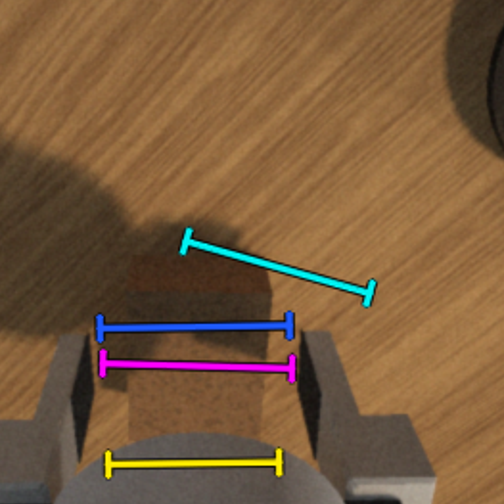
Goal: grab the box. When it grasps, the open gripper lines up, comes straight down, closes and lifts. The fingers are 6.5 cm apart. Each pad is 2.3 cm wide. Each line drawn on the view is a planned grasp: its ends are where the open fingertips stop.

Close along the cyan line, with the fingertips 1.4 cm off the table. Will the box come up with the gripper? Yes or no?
No
